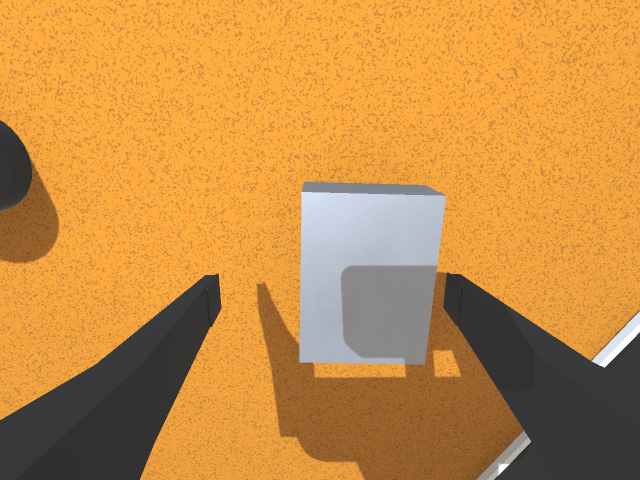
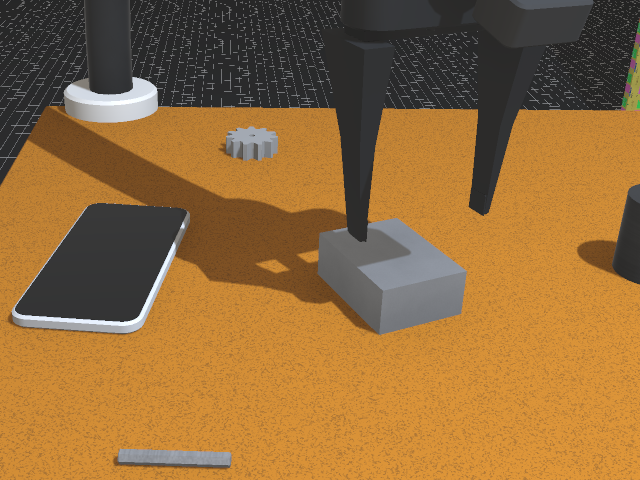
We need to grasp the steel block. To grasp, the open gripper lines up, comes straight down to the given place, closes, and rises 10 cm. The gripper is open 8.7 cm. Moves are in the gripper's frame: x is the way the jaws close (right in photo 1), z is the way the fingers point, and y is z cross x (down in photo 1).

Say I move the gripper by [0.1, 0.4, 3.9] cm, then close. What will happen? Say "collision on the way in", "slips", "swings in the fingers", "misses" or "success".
collision on the way in
